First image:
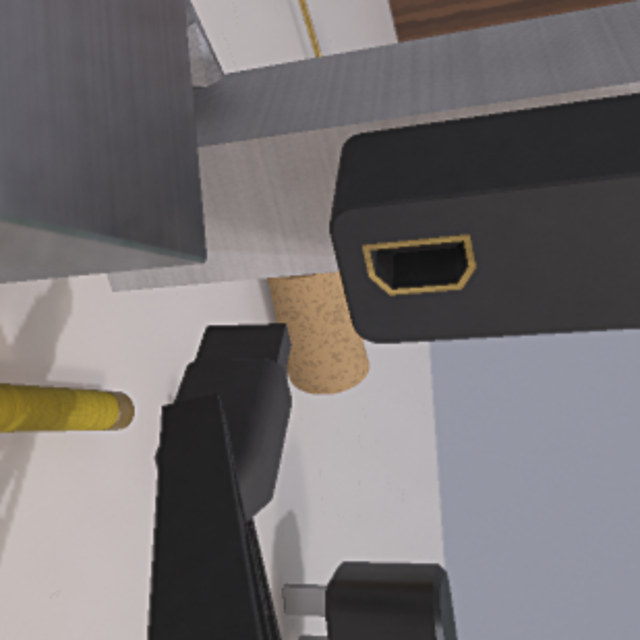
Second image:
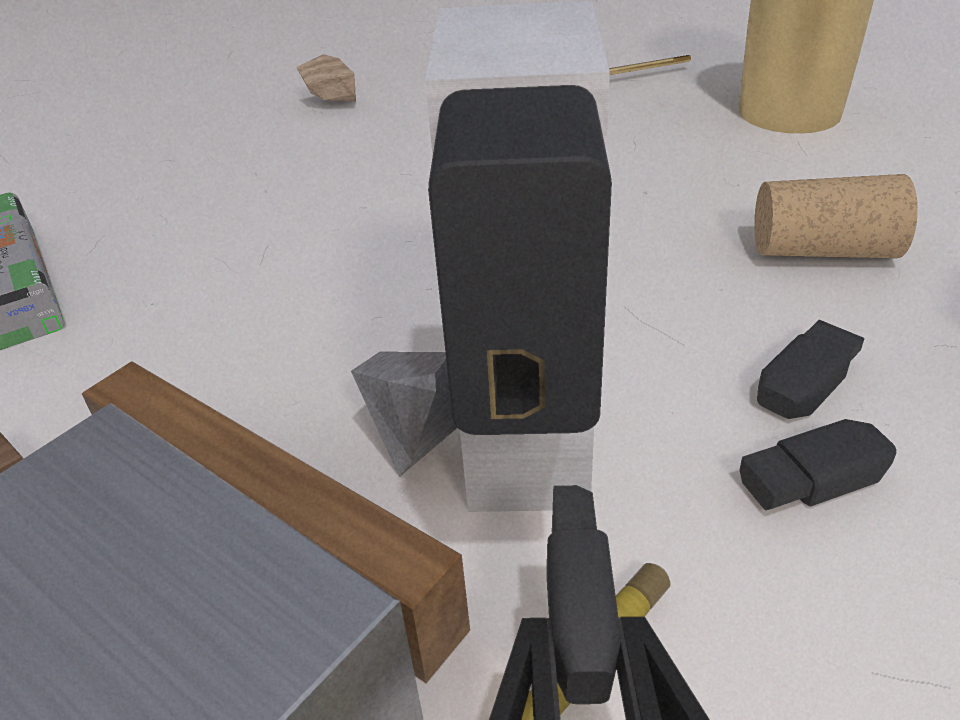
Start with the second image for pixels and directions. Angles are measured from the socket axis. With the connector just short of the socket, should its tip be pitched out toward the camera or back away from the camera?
Back away from the camera
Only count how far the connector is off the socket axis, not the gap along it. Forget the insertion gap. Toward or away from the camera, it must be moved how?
Toward the camera
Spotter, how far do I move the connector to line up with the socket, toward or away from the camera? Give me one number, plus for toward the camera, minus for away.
+30 mm
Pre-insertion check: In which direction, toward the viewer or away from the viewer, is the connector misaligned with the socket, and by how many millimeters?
Away from the viewer, 30 mm
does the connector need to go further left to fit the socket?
yes
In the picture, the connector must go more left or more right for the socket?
More left
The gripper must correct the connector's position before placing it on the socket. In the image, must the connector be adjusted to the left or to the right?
To the left
